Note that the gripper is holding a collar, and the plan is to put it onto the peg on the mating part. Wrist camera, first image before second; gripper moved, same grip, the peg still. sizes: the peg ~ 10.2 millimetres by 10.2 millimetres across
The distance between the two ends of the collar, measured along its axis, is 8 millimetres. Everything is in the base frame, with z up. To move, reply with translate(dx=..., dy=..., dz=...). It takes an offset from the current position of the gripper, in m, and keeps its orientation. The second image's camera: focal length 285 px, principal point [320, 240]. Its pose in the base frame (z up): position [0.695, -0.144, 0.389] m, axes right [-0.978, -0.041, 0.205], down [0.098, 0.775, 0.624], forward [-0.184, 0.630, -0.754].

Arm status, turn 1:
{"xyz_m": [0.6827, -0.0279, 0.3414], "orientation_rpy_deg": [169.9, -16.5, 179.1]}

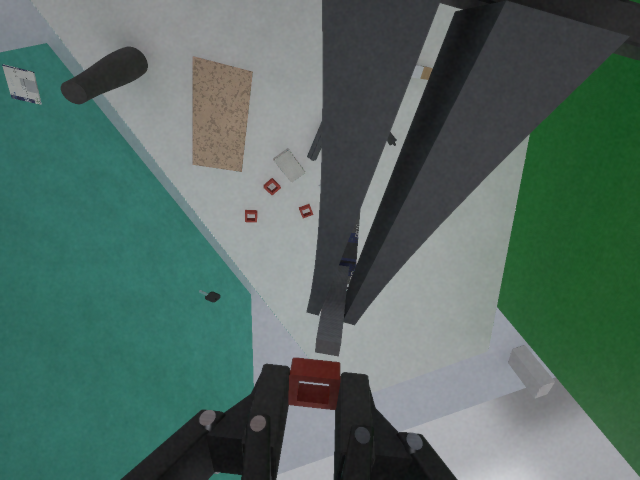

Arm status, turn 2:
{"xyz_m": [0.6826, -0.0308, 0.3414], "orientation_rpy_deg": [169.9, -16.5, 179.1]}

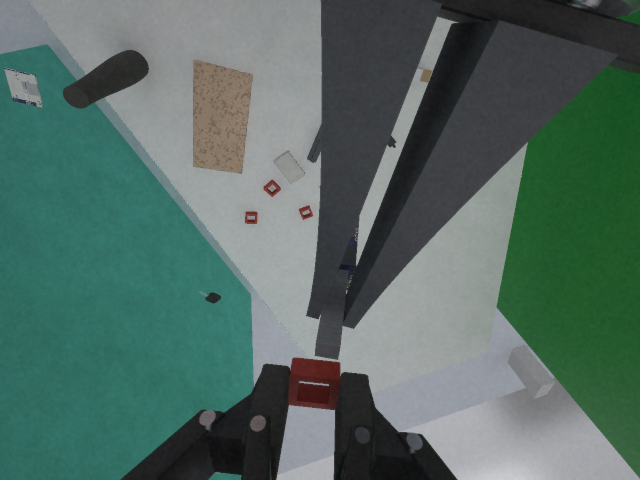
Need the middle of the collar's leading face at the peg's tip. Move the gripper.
translate(dx=-0.0065, dy=-0.0020, dz=-0.0076)
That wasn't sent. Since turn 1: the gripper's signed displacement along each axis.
[-0.0001, -0.0029, 0.0000]
